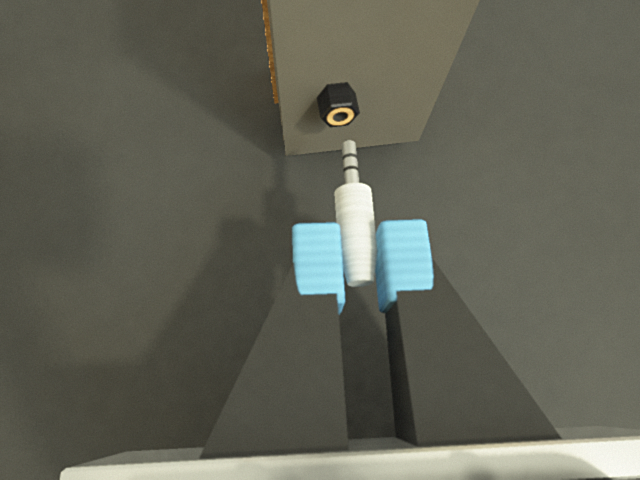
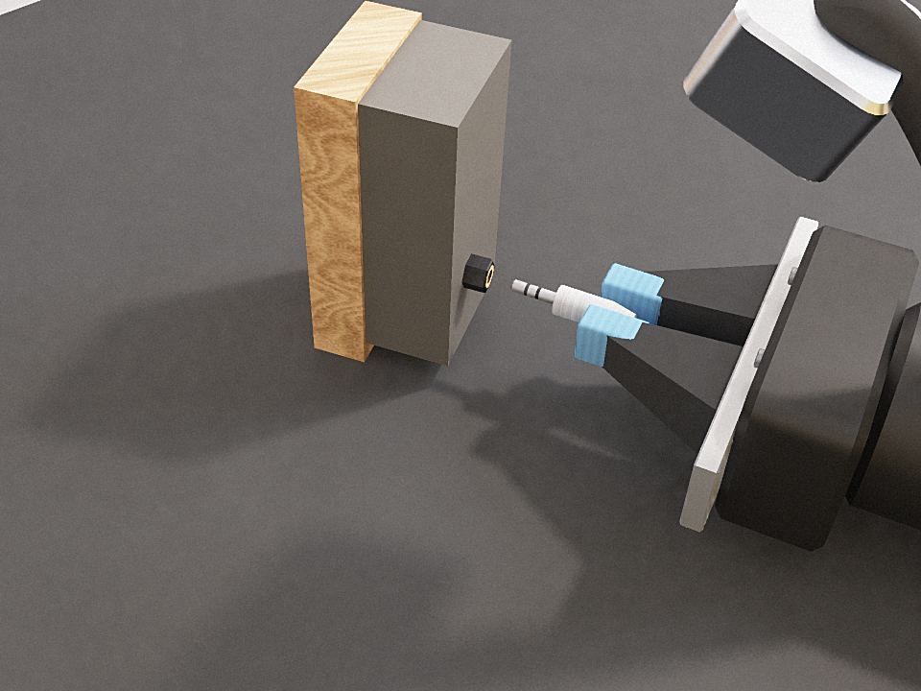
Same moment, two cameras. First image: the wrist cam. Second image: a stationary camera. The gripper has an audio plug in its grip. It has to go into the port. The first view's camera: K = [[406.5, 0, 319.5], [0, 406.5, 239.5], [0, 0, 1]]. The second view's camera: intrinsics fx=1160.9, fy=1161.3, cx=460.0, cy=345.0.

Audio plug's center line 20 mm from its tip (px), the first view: (354, 214)
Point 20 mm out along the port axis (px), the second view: (556, 294)
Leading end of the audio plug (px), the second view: (512, 284)
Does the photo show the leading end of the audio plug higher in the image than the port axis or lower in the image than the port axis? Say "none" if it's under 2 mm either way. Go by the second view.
none
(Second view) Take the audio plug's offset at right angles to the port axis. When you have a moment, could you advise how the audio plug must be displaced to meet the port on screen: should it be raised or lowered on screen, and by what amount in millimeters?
Raised, 0.6 mm
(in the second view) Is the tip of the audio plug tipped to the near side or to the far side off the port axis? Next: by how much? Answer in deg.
5° to the far side
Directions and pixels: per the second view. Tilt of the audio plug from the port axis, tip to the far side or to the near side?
Far side
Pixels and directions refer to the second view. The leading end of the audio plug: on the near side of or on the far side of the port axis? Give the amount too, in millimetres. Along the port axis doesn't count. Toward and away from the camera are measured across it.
2.1 mm to the far side
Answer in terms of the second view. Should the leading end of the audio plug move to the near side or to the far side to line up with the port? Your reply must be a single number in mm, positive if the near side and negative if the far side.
2.1
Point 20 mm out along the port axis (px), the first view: (354, 186)
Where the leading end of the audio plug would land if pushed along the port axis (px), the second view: (490, 279)
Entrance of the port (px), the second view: (489, 276)
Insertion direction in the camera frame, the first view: [-0.15, -0.93, 0.34]
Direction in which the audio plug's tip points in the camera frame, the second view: [-0.90, -0.31, 0.29]
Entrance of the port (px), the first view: (340, 116)
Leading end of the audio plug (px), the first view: (348, 142)
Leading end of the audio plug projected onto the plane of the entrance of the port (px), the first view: (344, 120)
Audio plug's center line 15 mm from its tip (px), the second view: (561, 300)
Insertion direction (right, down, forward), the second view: [-0.94, -0.26, 0.21]
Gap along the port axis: 6.7 mm
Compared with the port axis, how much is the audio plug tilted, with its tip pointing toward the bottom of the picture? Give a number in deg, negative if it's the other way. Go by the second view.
-3
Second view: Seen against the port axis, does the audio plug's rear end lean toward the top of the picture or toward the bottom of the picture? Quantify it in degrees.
3° down
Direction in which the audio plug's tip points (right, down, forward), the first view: [-0.05, -0.93, 0.37]
